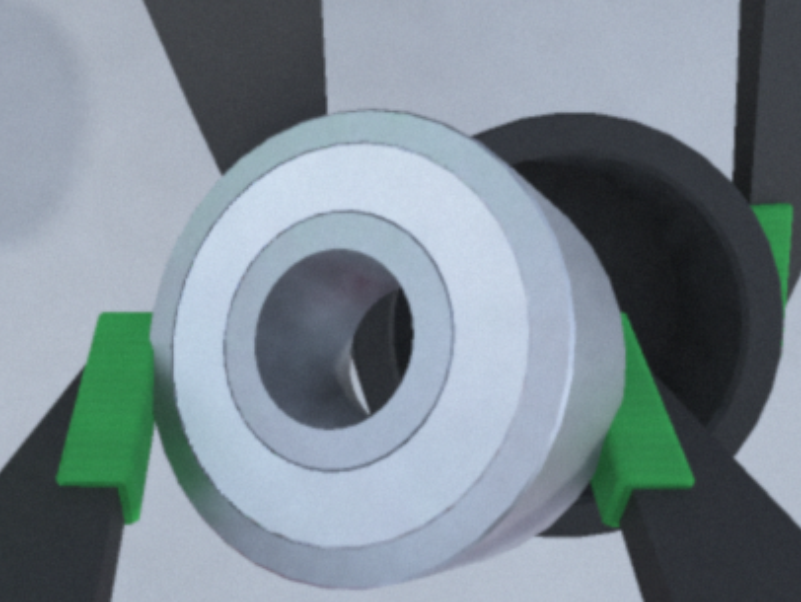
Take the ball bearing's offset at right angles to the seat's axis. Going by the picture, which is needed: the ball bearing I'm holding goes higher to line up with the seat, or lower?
higher

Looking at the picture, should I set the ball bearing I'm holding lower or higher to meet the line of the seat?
higher

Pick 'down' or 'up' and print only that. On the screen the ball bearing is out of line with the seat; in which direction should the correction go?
up

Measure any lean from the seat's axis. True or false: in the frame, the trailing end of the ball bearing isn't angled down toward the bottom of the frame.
True

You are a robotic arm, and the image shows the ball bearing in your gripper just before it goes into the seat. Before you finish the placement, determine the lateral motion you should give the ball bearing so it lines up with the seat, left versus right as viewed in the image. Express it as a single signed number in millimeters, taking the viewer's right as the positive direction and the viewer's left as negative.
+20 mm

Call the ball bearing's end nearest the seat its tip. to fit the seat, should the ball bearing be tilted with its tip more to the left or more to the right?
left

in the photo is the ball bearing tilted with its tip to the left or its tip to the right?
right

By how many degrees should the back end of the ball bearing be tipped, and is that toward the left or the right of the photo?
31°, toward the right.
